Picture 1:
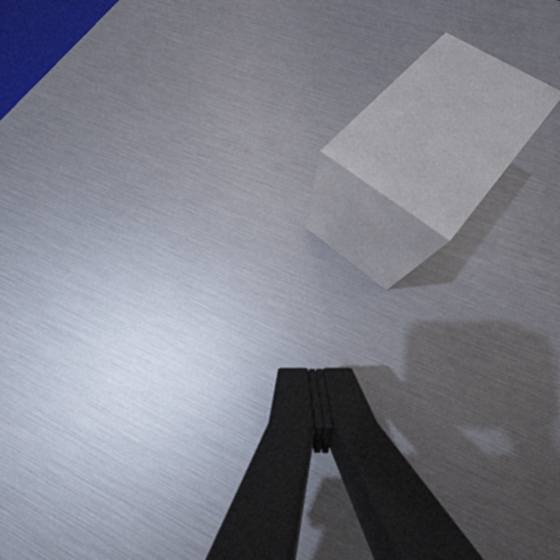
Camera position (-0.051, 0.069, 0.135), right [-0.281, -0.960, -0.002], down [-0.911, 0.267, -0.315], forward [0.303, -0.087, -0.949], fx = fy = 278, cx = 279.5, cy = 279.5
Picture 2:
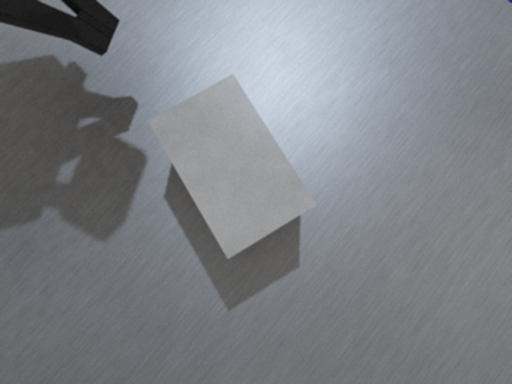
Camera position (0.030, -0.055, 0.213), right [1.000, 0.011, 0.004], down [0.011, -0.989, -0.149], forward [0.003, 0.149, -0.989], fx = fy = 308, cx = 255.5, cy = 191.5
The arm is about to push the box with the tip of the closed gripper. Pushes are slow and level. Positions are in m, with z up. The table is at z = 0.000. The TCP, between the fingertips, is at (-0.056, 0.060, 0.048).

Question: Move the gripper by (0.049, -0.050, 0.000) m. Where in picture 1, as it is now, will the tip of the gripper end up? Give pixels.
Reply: (402, 201)

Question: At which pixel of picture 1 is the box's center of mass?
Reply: (413, 172)

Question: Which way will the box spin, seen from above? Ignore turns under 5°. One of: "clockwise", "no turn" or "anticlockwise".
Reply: no turn

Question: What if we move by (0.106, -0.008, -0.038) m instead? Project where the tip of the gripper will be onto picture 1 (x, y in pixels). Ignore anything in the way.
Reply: (258, 174)

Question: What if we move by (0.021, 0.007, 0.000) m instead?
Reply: (270, 318)
